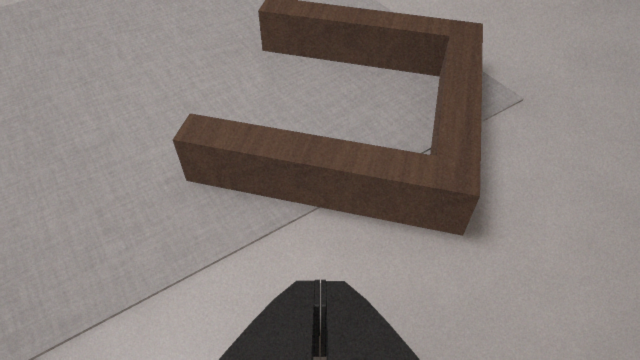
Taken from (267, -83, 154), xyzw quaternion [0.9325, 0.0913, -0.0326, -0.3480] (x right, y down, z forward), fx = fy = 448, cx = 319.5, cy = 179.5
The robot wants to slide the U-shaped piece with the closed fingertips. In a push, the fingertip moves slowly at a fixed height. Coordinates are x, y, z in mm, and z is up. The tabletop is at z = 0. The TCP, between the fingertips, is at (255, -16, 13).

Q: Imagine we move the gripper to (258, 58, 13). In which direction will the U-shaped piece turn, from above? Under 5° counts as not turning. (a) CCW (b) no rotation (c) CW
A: b
